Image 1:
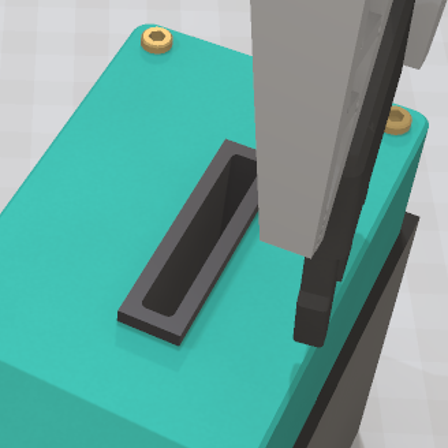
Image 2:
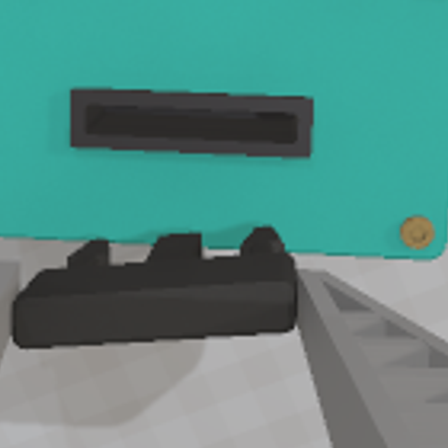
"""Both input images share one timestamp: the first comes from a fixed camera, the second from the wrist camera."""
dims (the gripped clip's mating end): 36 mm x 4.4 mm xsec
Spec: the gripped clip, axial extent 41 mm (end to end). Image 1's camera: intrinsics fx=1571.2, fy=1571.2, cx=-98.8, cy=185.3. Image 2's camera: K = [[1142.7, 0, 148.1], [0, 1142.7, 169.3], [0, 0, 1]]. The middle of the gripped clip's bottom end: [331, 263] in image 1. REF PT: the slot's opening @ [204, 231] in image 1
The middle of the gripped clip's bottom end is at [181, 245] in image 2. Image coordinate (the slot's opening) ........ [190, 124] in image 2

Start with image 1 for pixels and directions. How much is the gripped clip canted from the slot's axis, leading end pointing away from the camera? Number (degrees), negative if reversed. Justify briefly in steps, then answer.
If it were straight, the gripped clip would be seen about 42° from end-on
It's seen about 40° from end-on
Its rear end leans 42 - 40 = 2° toward the camera, so its leading end points away from the camera
Answer: +2
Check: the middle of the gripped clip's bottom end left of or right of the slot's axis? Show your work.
Leading end at [331, 263], slot at [204, 231]
Gap along the axis ≈ 4.4 mm
Pushed straight in, it lands at [327, 281]
Its miss has a component of 129.9 px right
Scale that way ≈ 6.58 px/mm
Offset = 129.9 / 6.58 = 19.7 mm
Answer: right
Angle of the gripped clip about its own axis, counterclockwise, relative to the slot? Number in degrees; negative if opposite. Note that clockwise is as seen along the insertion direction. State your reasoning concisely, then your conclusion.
Across its leading end, its midline runs from [316, 259] to [346, 266]
Matched to the slot, that would run from [317, 258] to [345, 268]
So it's rolled about 8° counterclockwise
Answer: +8
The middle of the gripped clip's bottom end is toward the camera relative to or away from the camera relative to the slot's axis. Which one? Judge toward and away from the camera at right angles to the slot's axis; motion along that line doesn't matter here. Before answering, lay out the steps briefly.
Leading end at [331, 263], slot at [204, 231]
Gap along the axis ≈ 4.4 mm
Pushed straight in, it lands at [327, 281]
Its miss has a component of 26.2 px toward the camera
Scale that way ≈ 4.8 px/mm
Offset = 26.2 / 4.8 = 5.5 mm
Answer: toward
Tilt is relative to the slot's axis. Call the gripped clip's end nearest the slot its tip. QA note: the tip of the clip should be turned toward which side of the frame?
Left
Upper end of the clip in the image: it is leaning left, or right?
left
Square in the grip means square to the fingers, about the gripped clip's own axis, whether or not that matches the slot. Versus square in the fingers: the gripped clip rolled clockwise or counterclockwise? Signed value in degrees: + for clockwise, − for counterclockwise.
-8
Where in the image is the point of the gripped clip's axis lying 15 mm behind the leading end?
[342, 196]
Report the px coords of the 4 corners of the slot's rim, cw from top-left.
[233, 152], [264, 163], [171, 318], [139, 305]
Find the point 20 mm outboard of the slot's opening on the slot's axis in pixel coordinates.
[216, 143]
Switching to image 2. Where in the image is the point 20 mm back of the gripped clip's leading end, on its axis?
[167, 276]
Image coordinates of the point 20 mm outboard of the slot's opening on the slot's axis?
[181, 146]
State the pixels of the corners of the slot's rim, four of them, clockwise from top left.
[84, 104], [298, 113], [297, 144], [84, 134]
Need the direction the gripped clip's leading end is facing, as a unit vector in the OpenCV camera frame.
[0.14, -0.18, 0.97]
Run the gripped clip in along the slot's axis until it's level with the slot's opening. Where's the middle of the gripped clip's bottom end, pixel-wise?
[183, 238]
